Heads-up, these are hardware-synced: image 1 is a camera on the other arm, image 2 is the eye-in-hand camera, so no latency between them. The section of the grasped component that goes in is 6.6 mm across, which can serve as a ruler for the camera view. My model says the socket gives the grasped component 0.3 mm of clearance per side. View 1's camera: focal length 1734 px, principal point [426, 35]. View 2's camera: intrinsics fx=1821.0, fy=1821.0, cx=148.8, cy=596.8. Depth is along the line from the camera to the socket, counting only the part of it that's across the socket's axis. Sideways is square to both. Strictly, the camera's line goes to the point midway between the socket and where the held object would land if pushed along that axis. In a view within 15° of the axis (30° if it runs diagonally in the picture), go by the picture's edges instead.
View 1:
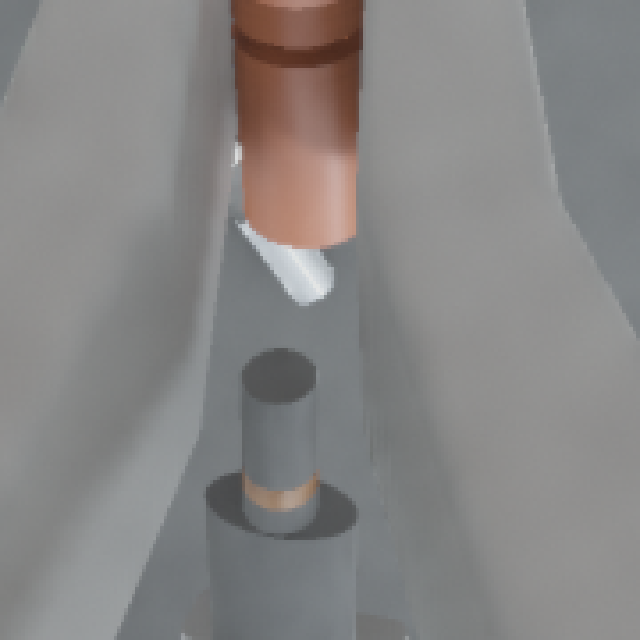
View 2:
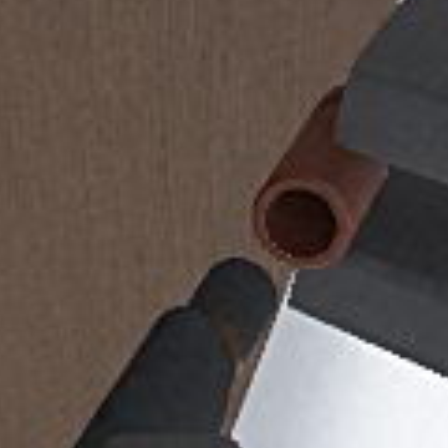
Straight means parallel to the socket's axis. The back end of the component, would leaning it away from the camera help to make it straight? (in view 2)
Yes
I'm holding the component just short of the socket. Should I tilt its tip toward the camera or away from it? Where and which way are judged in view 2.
Toward the camera.
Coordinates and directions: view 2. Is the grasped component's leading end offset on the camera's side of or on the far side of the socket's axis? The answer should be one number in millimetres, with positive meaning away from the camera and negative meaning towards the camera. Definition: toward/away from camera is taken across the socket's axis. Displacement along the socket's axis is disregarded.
-2.8
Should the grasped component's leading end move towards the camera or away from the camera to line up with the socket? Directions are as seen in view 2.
Away
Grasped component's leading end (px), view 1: [279, 376]
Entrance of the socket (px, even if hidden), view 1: [309, 208]
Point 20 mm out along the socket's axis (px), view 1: [316, 387]
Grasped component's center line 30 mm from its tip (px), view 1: [282, 601]
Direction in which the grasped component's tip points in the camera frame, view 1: [0.04, -0.81, -0.58]
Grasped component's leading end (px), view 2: [241, 290]
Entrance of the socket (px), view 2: [300, 223]
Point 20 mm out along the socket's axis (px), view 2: [237, 326]
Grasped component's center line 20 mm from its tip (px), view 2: [170, 407]
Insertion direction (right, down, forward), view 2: [0.33, -0.60, 0.73]
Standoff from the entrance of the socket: 19.3 mm
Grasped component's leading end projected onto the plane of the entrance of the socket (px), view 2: [302, 193]
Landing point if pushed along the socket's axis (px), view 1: [269, 203]
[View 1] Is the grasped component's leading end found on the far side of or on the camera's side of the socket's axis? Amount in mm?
Far side, 0.8 mm
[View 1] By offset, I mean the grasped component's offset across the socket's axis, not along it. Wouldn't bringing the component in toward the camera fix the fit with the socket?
Yes
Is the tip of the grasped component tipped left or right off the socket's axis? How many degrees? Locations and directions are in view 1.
Right, 2°
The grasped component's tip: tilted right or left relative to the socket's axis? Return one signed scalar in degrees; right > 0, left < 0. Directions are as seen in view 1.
2
